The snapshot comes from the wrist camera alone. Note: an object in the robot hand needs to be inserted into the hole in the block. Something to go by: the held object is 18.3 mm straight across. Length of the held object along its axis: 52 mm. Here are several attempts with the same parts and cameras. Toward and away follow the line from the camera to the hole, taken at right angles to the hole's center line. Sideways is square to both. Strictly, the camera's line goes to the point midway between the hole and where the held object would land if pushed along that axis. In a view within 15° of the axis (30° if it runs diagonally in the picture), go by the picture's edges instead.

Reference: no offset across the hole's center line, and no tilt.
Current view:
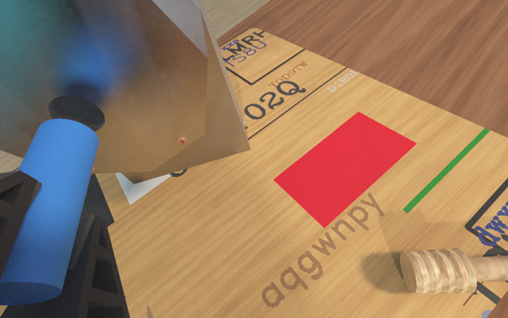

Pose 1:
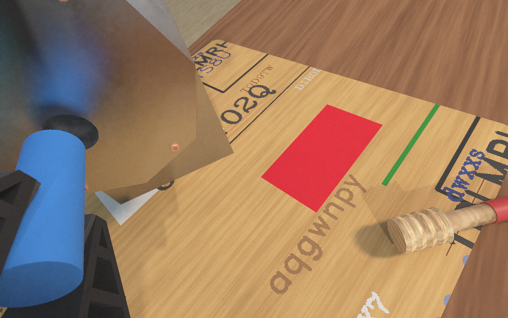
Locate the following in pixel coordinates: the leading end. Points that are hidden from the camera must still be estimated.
(55, 150)
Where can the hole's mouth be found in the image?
(71, 134)
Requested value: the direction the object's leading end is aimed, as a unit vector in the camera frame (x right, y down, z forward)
[-0.42, -0.63, 0.65]

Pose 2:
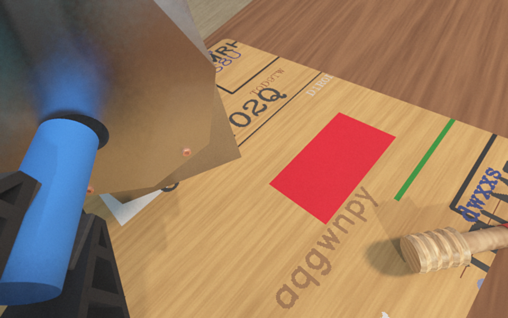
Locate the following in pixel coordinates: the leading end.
(69, 138)
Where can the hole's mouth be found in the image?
(80, 134)
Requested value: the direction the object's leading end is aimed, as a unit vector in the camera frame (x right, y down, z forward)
[-0.19, -0.77, 0.61]

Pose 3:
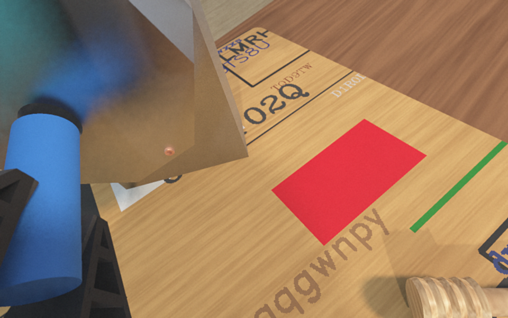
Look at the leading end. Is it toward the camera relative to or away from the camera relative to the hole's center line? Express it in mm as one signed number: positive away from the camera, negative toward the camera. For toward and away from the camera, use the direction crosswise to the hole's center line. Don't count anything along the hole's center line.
0.0
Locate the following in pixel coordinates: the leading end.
(47, 133)
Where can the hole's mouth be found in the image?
(51, 124)
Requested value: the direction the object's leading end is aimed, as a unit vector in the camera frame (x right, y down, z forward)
[-0.35, -0.80, 0.49]

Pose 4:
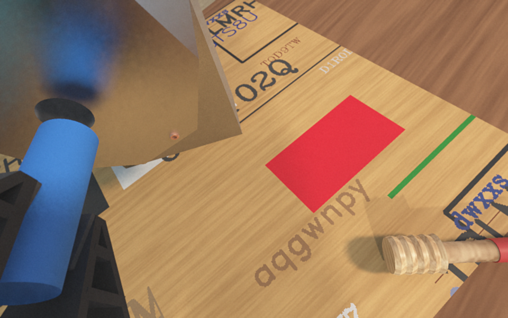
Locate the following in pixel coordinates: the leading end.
(69, 138)
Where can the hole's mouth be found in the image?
(66, 116)
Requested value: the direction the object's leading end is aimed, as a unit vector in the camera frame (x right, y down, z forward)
[-0.19, -0.77, 0.61]

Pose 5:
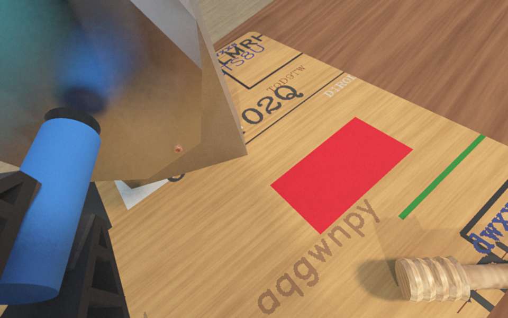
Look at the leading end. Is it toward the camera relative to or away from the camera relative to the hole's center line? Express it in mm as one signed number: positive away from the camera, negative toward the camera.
-4.7
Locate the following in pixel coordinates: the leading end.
(71, 137)
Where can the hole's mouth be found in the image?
(73, 126)
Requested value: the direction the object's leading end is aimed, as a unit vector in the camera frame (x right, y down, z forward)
[-0.17, -0.77, 0.61]

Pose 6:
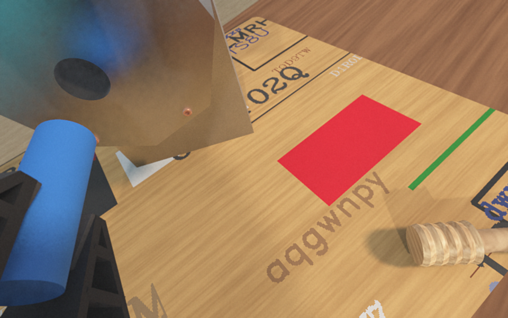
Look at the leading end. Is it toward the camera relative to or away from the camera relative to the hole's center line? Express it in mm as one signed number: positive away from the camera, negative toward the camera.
10.6
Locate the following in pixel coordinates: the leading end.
(67, 139)
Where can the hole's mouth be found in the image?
(83, 80)
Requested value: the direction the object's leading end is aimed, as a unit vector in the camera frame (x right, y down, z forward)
[-0.23, -0.76, 0.61]

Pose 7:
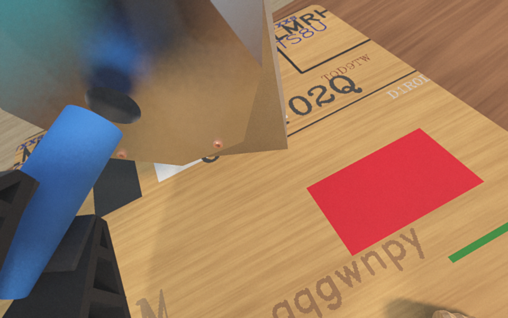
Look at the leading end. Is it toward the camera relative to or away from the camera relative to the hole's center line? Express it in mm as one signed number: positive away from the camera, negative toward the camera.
-0.5
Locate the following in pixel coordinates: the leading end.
(95, 122)
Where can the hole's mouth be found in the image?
(113, 107)
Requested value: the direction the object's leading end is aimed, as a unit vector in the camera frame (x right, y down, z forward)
[0.30, -0.88, 0.38]
